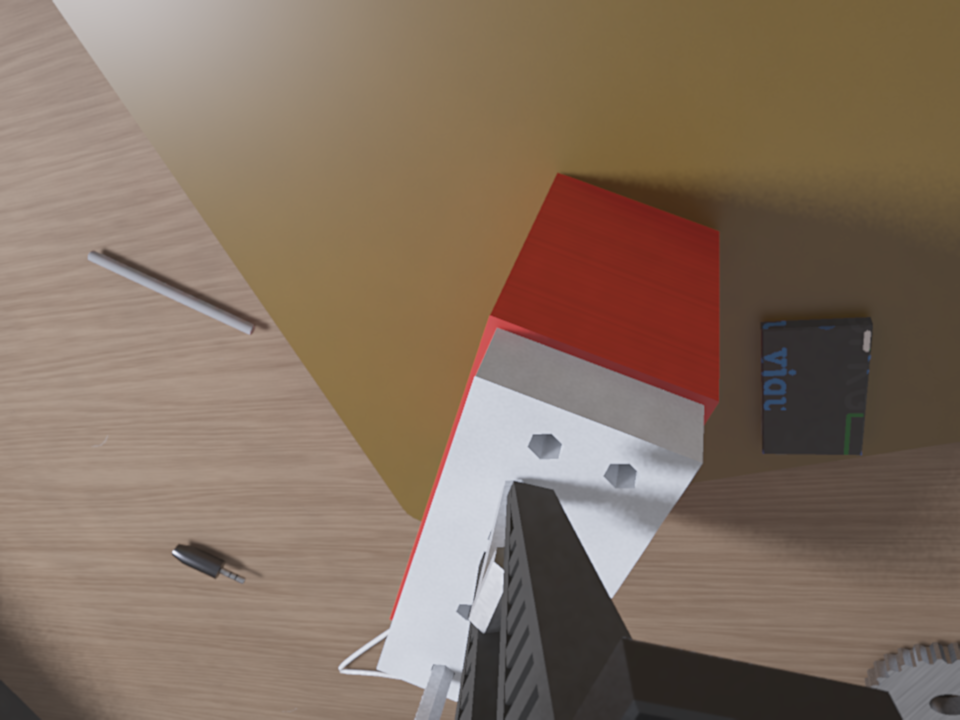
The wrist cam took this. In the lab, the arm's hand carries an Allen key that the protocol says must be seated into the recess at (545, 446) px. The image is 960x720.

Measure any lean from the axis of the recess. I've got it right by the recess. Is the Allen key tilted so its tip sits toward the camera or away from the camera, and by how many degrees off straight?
Tip away from the camera, 8°
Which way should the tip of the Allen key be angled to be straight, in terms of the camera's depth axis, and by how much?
Toward the camera, 8°
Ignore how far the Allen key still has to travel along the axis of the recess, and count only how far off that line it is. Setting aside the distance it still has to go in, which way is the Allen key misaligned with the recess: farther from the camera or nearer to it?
Farther
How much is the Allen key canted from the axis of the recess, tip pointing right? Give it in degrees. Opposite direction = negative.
-3
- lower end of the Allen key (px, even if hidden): (516, 490)
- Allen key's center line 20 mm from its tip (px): (502, 557)
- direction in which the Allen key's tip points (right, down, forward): [0.17, -0.47, 0.87]
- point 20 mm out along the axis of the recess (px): (524, 520)
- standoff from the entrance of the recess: 1 mm
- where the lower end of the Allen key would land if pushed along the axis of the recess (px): (518, 485)
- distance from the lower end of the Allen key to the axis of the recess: 13 mm
